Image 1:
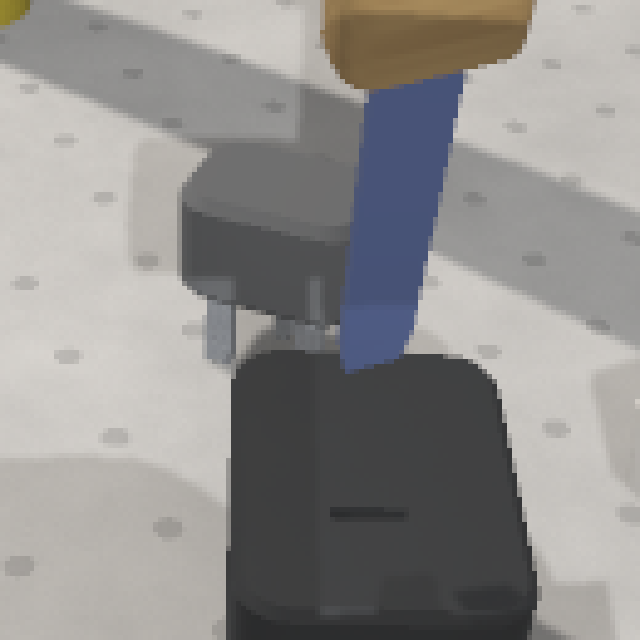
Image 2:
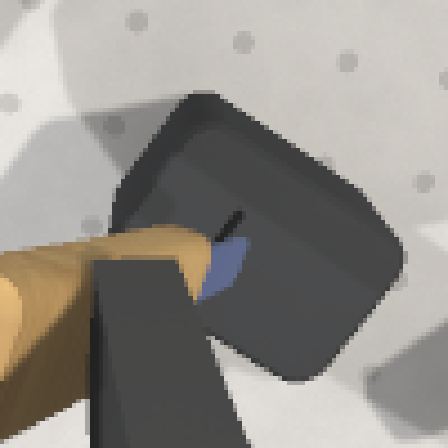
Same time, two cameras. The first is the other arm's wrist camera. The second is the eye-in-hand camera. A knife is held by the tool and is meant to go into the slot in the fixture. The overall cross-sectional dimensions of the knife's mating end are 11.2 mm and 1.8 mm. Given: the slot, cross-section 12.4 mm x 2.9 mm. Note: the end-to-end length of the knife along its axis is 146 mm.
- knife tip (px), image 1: (370, 363)
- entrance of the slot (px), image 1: (368, 513)
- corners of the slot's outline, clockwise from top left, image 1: (330, 506), (405, 508), (406, 520), (331, 518)
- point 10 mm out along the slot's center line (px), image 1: (374, 466)
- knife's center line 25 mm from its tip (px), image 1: (387, 257)
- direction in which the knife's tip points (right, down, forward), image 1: [-0.08, 0.36, 0.93]
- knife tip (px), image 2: (241, 258)
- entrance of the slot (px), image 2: (227, 230)
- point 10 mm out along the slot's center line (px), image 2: (230, 241)
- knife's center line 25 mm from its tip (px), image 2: (216, 268)
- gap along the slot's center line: 29.4 mm
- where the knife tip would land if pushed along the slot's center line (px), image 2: (233, 223)
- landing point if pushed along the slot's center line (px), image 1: (354, 512)
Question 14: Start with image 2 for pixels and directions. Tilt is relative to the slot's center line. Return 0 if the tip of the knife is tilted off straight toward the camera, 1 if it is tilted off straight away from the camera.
1
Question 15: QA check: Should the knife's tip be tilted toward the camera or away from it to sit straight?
The tip should be tilted 16° toward the camera.
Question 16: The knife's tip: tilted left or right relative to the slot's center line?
right
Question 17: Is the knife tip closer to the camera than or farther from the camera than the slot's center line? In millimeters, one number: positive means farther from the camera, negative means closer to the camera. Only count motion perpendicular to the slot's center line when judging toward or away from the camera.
-1.4
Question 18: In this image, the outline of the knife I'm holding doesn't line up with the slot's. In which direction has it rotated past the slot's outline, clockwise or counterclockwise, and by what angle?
Counterclockwise, 19°.
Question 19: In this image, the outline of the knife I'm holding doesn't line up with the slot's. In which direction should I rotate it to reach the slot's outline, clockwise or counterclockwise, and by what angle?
Clockwise, 19°.
